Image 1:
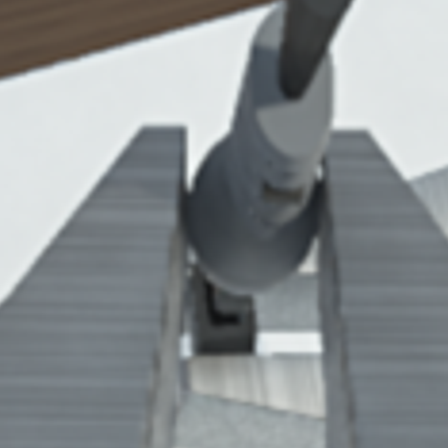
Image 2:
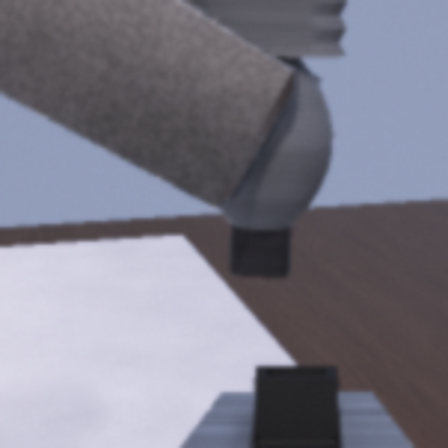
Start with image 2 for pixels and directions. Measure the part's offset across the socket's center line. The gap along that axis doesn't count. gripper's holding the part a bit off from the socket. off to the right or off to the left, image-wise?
to the left
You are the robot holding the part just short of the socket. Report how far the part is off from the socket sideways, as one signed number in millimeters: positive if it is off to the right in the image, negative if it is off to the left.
-4.2 mm
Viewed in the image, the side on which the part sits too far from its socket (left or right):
Left
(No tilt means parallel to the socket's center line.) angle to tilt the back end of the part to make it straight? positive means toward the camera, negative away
-7°
